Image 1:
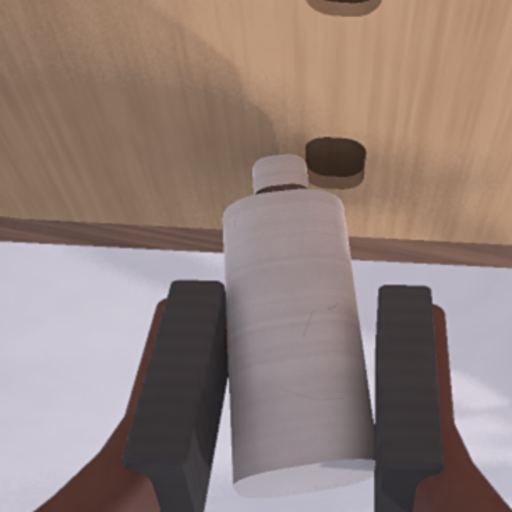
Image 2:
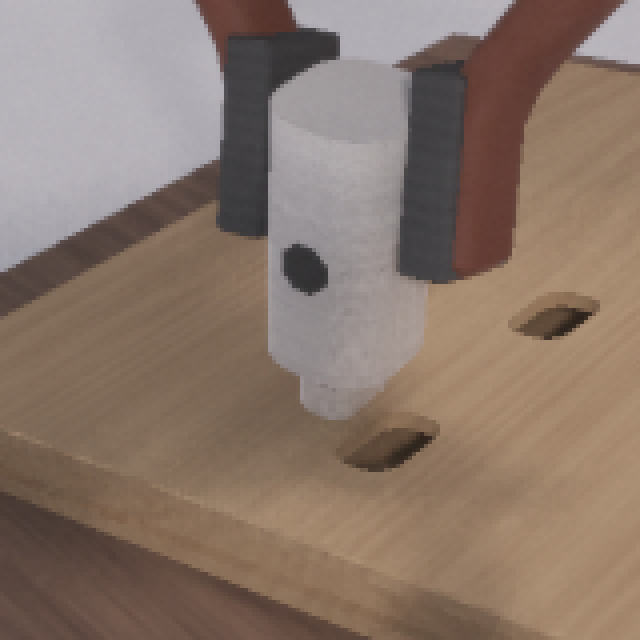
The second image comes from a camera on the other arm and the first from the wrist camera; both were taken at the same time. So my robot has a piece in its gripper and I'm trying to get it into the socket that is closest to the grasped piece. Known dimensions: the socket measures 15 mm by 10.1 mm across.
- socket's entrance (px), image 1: (334, 164)
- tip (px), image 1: (280, 176)
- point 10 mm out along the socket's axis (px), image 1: (331, 216)
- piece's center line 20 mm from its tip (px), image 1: (291, 294)
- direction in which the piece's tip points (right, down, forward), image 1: [-0.15, -0.82, 0.56]
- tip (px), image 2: (344, 391)
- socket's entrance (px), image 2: (388, 440)
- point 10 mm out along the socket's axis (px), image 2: (383, 374)
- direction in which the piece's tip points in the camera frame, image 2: [-0.04, 0.83, 0.56]
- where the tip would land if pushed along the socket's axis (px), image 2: (346, 418)
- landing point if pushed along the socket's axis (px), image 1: (283, 154)
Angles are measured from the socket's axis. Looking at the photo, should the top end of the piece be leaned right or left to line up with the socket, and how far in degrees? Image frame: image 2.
Left, 6°
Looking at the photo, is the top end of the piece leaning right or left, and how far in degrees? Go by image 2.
Right, 6°
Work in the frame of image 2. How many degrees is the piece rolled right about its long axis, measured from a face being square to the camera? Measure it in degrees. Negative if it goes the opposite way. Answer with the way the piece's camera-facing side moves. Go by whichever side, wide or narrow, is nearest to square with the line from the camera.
-34
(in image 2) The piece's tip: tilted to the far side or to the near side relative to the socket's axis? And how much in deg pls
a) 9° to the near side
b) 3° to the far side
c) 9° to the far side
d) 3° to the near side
c
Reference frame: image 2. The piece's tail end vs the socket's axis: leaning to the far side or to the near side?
near side
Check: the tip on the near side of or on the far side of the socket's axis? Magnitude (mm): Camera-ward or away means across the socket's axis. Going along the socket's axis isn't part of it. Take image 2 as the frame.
7 mm to the far side
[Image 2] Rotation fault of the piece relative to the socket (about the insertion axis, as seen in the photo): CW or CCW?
CCW
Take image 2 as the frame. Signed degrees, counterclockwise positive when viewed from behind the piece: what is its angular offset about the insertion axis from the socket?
+2
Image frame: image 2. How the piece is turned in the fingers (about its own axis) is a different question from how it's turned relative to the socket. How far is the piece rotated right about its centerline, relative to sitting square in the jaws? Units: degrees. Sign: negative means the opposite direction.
0
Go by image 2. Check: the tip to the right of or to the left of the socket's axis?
left
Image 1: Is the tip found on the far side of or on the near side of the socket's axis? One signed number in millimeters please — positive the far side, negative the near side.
-1
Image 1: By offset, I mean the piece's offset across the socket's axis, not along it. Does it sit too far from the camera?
No.
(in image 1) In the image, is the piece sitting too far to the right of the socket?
No
